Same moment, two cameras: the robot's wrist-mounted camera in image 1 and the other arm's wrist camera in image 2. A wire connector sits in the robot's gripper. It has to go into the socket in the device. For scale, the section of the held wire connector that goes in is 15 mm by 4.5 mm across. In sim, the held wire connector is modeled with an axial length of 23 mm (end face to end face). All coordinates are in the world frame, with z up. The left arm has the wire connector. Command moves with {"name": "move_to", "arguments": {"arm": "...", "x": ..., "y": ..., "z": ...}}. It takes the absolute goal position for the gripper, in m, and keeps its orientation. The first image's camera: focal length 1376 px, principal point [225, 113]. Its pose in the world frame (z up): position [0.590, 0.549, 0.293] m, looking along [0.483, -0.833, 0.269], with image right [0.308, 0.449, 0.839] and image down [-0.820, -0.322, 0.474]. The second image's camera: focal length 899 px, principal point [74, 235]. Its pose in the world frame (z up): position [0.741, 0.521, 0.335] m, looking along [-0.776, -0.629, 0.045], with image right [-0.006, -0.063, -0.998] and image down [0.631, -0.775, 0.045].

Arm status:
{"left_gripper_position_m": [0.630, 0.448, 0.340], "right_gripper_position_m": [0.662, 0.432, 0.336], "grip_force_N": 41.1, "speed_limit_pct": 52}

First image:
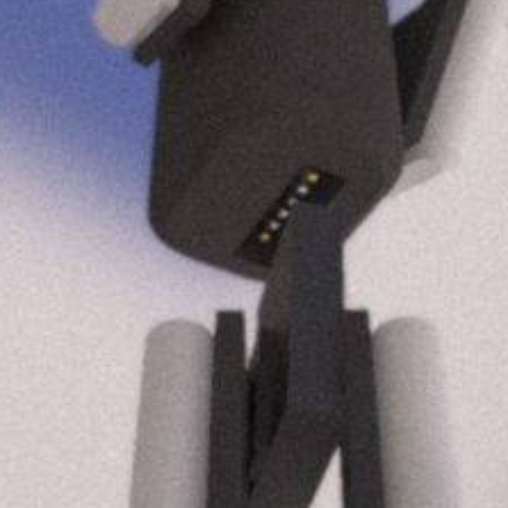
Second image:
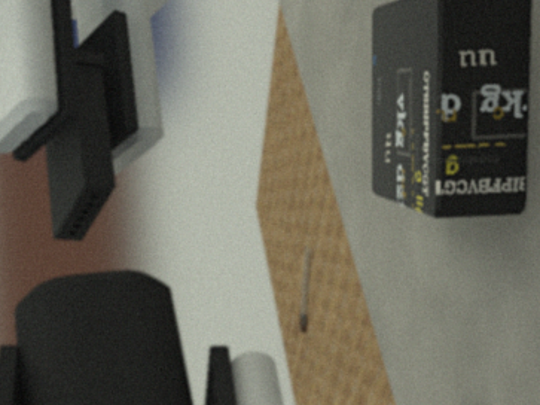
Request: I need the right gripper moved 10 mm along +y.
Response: {"name": "move_to", "arguments": {"arm": "right", "x": 0.662, "y": 0.442, "z": 0.336}}

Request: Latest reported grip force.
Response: 41.1 N

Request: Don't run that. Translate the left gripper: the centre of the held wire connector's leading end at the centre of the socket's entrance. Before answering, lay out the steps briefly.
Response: Now at [0.630, 0.448, 0.340]
Move by [0.009, -0.011, 0.002]
x: 0.630 + 0.009 = 0.639
y: 0.448 - 0.011 = 0.437
z: 0.340 + 0.002 = 0.342
So: {"name": "move_to", "arguments": {"arm": "left", "x": 0.639, "y": 0.437, "z": 0.342}}
